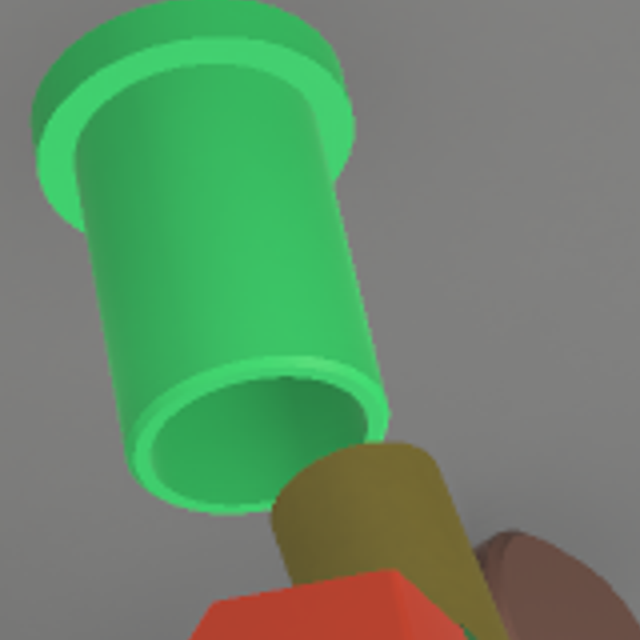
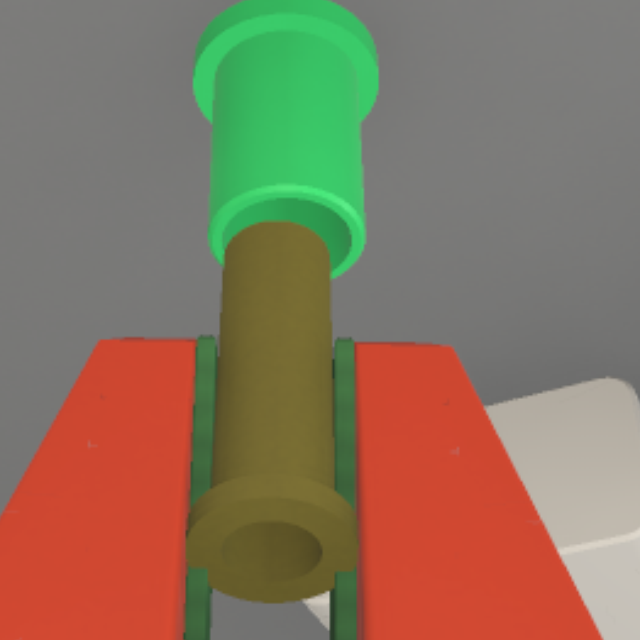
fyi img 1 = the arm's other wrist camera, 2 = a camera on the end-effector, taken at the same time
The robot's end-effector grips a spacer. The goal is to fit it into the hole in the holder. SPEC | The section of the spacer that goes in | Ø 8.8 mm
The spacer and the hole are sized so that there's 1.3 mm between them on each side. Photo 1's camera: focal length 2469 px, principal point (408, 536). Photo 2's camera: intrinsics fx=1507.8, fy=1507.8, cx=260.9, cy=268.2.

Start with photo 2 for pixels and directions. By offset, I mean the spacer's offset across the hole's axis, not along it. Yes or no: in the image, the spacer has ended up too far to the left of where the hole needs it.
Yes
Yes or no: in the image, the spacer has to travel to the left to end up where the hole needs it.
No
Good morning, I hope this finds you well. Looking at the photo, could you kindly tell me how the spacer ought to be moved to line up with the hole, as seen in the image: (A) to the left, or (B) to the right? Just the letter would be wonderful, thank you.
B
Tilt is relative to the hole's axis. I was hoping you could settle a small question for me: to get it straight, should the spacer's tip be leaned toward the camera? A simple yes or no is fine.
Yes
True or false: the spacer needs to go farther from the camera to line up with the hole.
True
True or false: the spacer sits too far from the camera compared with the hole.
False
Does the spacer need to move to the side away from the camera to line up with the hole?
Yes
